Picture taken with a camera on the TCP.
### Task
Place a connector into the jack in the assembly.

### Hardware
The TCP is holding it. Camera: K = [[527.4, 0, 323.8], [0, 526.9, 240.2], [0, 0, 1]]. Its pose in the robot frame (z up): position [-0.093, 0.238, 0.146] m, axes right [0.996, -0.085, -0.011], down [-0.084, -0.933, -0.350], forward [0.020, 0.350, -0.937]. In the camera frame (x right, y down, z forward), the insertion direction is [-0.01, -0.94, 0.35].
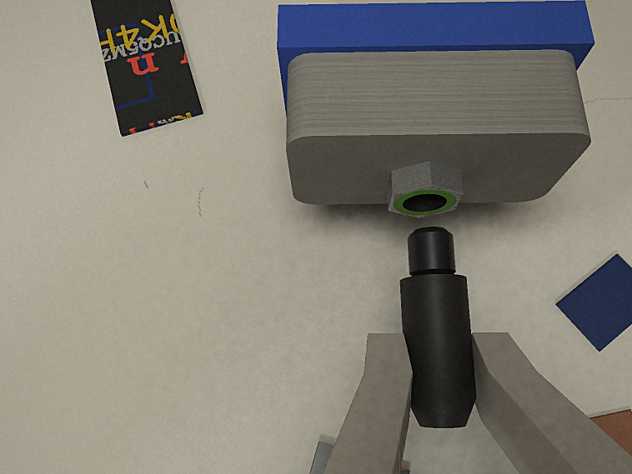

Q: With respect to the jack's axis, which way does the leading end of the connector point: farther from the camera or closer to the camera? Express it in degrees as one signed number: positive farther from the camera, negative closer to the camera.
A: -7
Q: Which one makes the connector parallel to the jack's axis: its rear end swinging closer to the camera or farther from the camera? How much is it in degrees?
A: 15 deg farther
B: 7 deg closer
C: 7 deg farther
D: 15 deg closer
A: B
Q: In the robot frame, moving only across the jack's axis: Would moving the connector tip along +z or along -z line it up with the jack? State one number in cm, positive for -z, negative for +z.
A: 0.51
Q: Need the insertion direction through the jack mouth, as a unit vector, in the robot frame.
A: [0.08, 1.00, 0.00]
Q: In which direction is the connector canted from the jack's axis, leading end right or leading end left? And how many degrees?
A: 1 deg right
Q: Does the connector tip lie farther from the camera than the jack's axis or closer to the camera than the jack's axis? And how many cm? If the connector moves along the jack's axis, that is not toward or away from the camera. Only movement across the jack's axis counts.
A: 0.51 cm closer
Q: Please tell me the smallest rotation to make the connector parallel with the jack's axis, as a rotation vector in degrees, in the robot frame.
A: [-7, 1, -1]
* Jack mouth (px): (424, 203)
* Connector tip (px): (429, 230)
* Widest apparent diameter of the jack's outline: 44 px
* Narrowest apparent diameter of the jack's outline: 18 px
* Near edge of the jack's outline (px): (423, 193)
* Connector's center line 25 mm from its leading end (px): (435, 319)
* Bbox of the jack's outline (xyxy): [402, 193, 446, 211]
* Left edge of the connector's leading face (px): (413, 231)
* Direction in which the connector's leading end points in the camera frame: [-0.02, -0.97, 0.24]
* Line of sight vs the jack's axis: 66 deg
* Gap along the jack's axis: 1.10 cm
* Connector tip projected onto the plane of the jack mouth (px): (426, 195)
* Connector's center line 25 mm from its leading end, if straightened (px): (436, 317)
